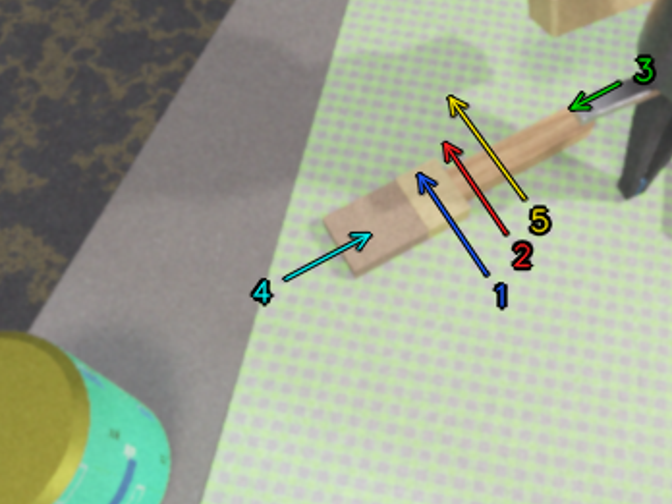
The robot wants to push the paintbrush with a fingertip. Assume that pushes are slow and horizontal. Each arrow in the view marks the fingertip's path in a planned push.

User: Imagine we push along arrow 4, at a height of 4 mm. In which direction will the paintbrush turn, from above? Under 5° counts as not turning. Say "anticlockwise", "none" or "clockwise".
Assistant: none
